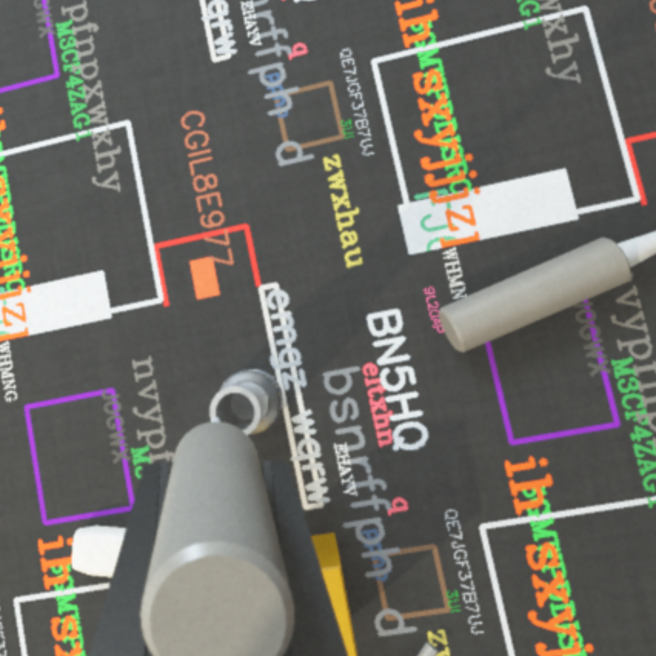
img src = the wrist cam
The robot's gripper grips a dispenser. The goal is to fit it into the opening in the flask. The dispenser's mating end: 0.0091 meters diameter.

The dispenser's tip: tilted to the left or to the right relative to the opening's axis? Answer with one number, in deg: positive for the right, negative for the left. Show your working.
Tip at x=215, y=420
50 mm back along its center line: x=216, y=486
If it were straight, that would be at x=177, y=445
The difference has a component of 38.3 px to the right
At about 5.73 px/mm, that's 38.3 / 5.73 = 6.7 mm
Its back end leans asin(6.7 / 50) = 8° that way, so its tip points to the left
Answer: -8
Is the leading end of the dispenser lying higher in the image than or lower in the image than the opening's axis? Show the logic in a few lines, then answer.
Tip at x=215, y=420, opening at x=235, y=412
Gap along the axis ≈ 1.4 mm
Pushed straight in, it lands at x=216, y=420
Its miss has a component of 8.1 px toward the bottom of the picture
Scale that way ≈ 4.01 px/mm
Offset = 8.1 / 4.01 = 2.0 mm
Answer: lower
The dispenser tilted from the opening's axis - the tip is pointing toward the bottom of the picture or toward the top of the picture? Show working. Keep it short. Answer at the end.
Tip at x=215, y=420
50 mm back along its center line: x=216, y=486
If it were straight, that would be at x=177, y=445
The difference has a component of 40.6 px toward the bottom of the picture
At about 5.9 px/mm, that's 40.6 / 5.9 = 6.9 mm
Its back end leans asin(6.9 / 50) = 8° that way, so its tip points toward the top of the picture
Answer: up
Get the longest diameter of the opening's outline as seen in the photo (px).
40 px
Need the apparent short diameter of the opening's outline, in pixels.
39 px
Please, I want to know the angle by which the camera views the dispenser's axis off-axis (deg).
13 degrees
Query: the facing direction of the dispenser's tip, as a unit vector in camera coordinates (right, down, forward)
[0.01, -0.06, 1.00]
